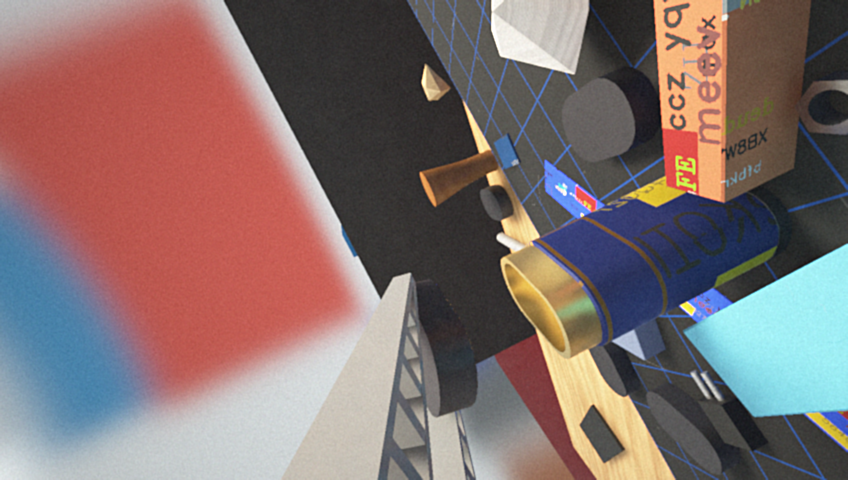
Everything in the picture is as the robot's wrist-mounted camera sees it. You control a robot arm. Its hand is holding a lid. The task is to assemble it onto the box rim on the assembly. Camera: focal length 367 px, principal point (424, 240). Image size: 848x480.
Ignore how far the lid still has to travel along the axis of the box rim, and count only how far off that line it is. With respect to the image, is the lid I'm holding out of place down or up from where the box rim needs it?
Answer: up
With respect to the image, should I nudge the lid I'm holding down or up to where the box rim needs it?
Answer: down
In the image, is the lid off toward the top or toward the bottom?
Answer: Top
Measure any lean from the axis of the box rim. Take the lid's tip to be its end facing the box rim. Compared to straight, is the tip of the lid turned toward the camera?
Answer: No
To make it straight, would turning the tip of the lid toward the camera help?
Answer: Yes
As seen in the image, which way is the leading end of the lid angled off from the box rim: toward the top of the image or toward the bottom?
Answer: bottom
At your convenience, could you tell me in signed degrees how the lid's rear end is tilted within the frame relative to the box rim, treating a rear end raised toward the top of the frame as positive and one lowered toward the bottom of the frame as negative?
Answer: +10.8°
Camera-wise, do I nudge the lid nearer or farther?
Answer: nearer
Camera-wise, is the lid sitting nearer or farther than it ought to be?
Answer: farther
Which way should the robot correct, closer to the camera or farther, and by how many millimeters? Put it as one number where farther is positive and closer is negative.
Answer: -2.9 mm
